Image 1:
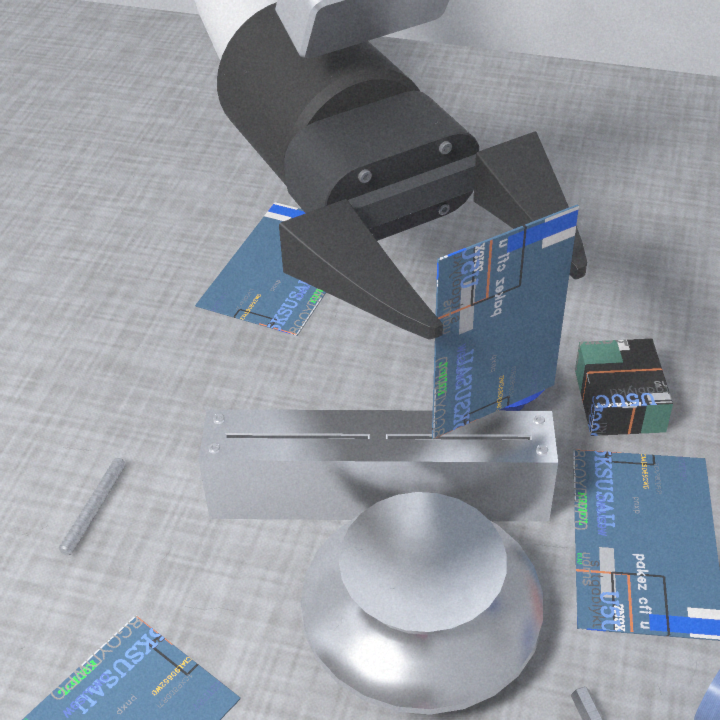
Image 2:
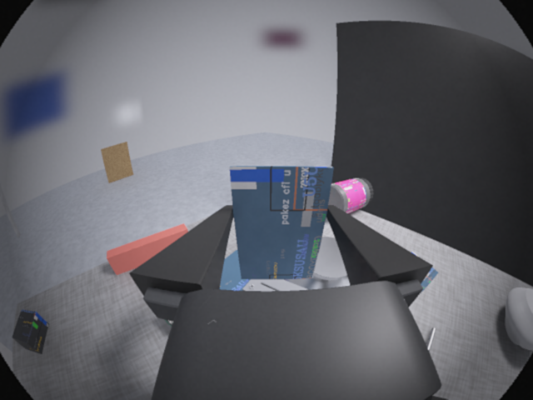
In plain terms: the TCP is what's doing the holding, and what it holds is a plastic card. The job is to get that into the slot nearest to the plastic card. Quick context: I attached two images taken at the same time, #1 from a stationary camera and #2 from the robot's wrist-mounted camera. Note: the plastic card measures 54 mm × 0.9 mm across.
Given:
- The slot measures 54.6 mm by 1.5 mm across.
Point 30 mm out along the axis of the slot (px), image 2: (294, 271)
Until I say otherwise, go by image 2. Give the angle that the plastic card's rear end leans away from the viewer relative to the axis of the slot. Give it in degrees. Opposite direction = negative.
0
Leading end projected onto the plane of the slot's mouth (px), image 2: (276, 290)
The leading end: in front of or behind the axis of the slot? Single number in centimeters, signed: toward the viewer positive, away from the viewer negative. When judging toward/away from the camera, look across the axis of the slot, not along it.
-0.45
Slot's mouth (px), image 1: (458, 436)
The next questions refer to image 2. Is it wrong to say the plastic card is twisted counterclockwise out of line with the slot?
No
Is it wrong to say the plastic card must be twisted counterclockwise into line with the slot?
Yes
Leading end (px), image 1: (494, 411)
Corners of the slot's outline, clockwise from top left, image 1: (389, 435), (528, 435), (528, 438), (389, 438)
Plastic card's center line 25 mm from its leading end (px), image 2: (278, 255)
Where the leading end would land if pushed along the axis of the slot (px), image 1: (491, 436)
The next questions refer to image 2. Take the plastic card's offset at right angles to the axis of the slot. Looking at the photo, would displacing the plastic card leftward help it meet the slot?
No
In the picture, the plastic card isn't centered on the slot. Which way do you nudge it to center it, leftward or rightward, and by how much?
Rightward, 11.8 mm
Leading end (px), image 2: (277, 279)
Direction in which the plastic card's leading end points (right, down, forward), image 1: [0.02, 0.70, 0.71]
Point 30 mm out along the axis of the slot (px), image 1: (461, 382)
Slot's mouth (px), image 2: (291, 295)
